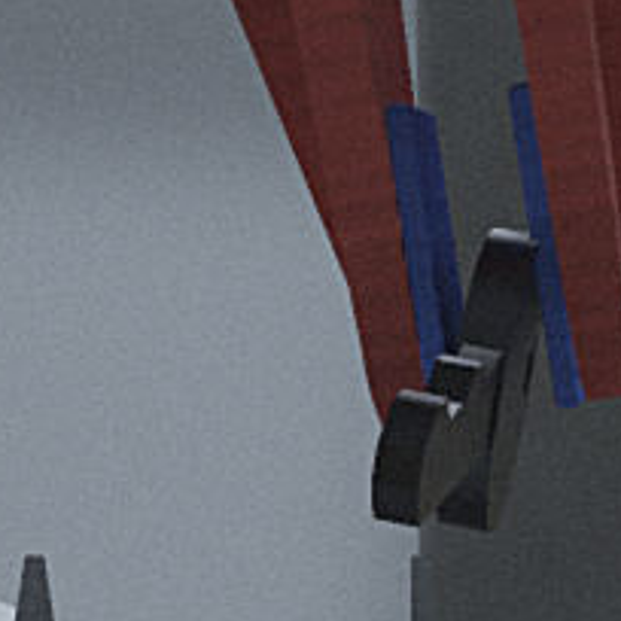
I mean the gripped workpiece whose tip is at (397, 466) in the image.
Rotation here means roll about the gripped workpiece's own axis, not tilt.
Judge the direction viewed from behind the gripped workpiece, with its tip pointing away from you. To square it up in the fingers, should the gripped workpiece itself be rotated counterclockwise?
No
